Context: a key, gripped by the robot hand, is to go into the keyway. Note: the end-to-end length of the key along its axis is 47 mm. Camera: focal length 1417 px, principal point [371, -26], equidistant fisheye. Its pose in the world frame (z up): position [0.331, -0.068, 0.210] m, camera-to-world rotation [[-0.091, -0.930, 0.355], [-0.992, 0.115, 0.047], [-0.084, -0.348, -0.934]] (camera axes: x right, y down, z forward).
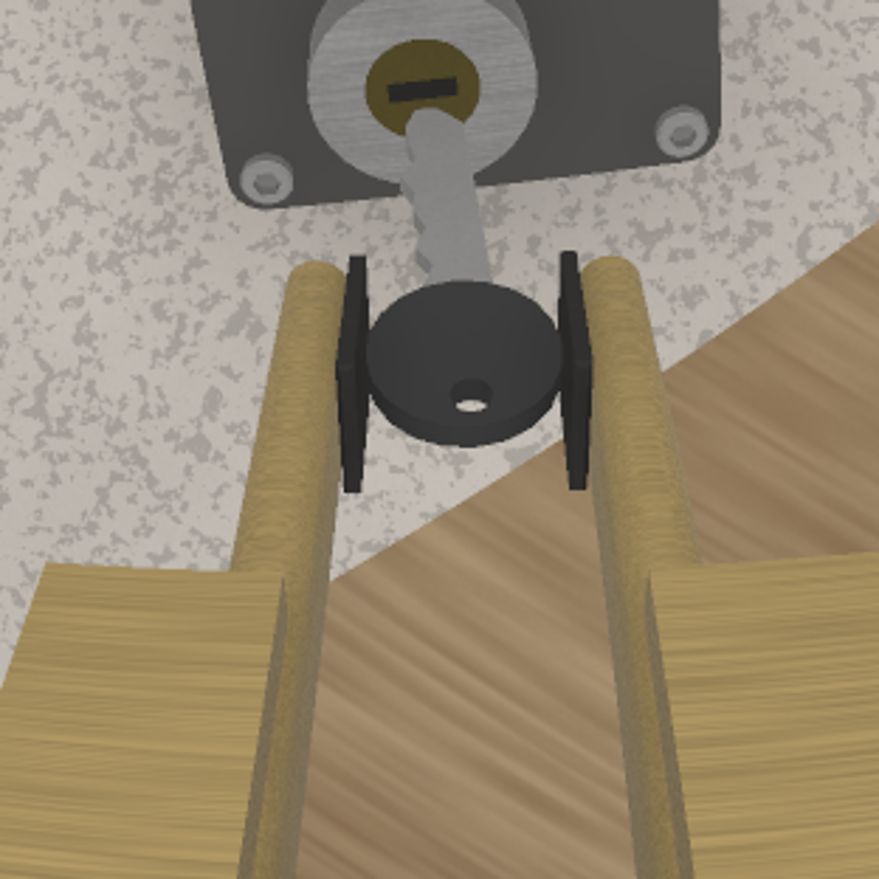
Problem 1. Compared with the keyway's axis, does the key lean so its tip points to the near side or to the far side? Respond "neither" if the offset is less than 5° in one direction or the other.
near side

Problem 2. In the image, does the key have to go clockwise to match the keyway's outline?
No.

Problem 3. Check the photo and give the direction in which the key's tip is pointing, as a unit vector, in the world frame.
[0.81, 0.04, -0.59]

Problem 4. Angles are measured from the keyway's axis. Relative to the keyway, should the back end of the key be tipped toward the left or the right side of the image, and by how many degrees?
Toward the left side, 3 degrees

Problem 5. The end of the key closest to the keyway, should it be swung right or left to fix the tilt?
It should be swung right.

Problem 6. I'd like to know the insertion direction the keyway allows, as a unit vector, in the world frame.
[0.72, 0.00, -0.69]

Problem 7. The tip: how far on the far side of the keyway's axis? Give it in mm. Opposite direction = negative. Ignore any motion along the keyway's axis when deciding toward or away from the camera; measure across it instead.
-0.1

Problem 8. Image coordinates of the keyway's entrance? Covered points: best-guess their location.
[422, 89]

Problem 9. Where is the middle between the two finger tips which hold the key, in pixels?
[463, 314]

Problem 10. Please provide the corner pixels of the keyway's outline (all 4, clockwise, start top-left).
[386, 84], [456, 76], [458, 95], [389, 103]

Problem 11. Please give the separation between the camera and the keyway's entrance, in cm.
17.0 cm

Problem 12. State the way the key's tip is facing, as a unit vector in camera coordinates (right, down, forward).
[-0.07, -0.54, 0.84]

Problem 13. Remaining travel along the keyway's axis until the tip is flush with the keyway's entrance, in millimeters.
6.3 mm

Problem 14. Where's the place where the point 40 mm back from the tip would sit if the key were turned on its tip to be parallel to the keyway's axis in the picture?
[443, 341]

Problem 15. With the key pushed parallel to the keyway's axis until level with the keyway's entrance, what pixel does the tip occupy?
[423, 88]

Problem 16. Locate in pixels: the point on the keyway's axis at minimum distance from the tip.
[424, 117]

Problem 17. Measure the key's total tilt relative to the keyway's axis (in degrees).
8°

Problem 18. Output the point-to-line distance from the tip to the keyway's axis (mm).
0.2 mm
